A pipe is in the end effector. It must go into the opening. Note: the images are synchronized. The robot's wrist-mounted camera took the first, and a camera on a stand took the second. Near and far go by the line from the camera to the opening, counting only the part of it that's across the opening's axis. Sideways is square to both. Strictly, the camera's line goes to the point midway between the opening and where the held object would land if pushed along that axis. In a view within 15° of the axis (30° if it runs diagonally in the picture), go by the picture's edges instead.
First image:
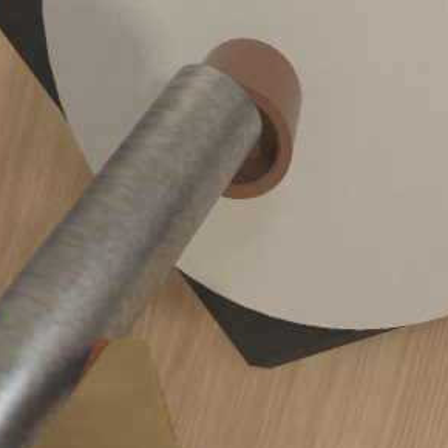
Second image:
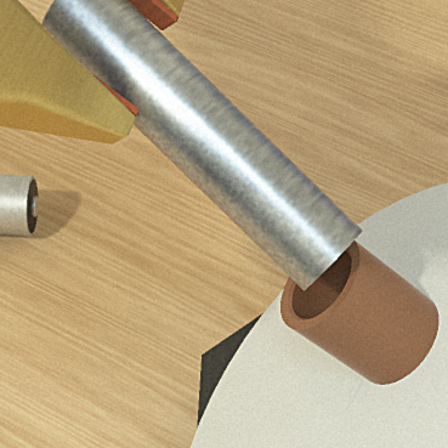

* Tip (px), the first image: (218, 107)
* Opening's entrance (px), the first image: (232, 144)
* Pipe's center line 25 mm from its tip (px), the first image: (143, 211)
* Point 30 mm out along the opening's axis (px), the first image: (203, 224)
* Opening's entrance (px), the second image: (318, 281)
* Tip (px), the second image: (333, 260)
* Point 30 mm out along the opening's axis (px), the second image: (214, 206)
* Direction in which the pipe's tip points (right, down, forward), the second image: [0.72, 0.70, 0.03]
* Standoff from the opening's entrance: 4.7 mm
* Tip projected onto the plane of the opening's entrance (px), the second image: (348, 272)
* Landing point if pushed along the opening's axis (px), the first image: (222, 97)
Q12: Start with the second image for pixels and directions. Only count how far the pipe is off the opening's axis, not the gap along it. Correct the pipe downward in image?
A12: Yes
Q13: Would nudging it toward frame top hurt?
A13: Yes
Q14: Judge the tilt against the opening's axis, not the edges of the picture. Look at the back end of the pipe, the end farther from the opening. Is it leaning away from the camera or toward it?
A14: Away
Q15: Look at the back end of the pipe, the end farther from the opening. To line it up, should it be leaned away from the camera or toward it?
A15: Toward it
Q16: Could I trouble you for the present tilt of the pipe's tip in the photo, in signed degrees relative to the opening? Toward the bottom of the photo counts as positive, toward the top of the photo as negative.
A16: +8°
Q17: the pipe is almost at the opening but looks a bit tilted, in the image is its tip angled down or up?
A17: its tip is angled down.
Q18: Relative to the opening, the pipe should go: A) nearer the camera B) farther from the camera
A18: B
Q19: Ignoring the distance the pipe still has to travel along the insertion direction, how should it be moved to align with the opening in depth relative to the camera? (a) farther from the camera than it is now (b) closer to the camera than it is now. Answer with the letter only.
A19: a
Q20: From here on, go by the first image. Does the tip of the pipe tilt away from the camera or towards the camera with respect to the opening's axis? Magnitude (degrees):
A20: 30° towards
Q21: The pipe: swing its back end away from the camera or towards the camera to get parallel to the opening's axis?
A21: Towards
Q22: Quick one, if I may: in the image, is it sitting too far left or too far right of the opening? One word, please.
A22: left
